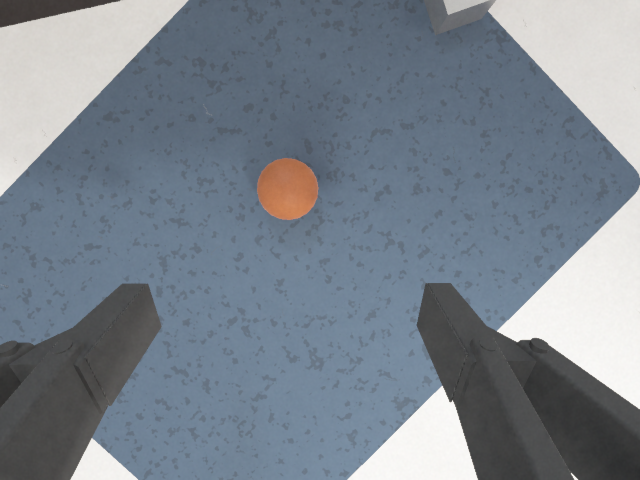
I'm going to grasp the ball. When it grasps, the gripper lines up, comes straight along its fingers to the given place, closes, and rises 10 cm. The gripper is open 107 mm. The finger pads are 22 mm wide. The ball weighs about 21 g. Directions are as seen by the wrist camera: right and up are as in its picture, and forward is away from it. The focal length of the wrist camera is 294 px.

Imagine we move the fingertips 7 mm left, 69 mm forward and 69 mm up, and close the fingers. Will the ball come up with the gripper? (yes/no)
yes

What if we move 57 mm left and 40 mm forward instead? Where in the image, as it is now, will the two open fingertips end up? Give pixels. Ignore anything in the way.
(91, 289) and (290, 288)

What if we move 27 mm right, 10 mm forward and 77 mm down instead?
(231, 478) and (474, 474)
